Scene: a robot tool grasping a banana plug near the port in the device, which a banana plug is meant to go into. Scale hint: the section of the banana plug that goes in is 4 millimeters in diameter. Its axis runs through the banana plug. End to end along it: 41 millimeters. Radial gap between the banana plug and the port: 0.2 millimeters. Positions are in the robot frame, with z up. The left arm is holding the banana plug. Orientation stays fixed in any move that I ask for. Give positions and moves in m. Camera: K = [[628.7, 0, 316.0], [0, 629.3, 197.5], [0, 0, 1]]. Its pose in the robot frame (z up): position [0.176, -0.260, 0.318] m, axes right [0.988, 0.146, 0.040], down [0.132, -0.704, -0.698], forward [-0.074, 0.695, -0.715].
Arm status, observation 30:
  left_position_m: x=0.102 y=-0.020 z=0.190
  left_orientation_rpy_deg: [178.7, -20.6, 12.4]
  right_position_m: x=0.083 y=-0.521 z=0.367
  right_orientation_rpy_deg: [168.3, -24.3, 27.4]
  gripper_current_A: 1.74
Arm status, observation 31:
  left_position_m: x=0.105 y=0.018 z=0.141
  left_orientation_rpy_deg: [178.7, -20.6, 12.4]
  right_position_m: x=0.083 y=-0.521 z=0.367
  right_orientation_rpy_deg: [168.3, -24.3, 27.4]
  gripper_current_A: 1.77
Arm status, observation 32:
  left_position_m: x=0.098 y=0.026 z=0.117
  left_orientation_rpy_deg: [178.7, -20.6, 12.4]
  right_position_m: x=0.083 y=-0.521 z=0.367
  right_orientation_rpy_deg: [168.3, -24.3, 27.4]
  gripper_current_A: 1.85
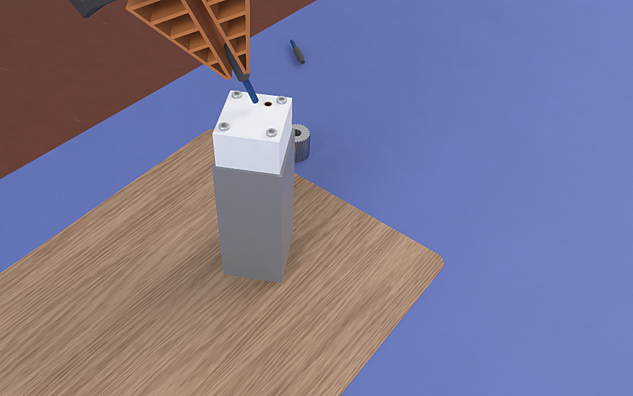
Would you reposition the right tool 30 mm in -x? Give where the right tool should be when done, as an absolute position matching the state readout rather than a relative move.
x=0.053 y=-0.521 z=0.367
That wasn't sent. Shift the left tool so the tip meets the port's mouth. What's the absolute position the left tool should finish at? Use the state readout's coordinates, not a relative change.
x=0.104 y=0.032 z=0.112
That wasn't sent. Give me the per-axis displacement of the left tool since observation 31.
x=-0.007 y=0.008 z=-0.024
